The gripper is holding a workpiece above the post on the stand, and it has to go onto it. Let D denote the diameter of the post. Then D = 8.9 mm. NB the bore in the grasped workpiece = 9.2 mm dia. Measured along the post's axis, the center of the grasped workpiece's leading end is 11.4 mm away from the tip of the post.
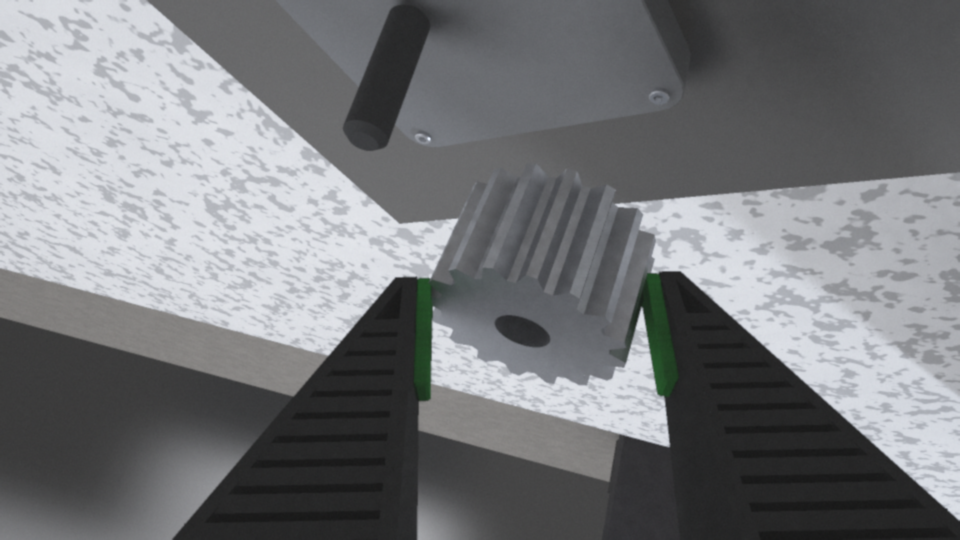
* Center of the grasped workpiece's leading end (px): (558, 232)
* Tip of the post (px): (363, 141)
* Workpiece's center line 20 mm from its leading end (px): (522, 329)
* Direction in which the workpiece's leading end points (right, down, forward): [0.34, -0.79, 0.51]
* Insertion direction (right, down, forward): [0.24, -0.88, 0.42]
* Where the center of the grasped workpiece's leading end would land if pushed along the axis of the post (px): (571, 177)
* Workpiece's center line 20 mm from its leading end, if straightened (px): (534, 339)

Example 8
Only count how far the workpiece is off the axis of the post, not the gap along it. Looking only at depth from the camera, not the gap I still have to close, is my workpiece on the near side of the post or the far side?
It's on the near side.

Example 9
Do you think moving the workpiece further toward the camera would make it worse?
Yes

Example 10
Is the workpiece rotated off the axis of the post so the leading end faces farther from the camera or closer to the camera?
Farther
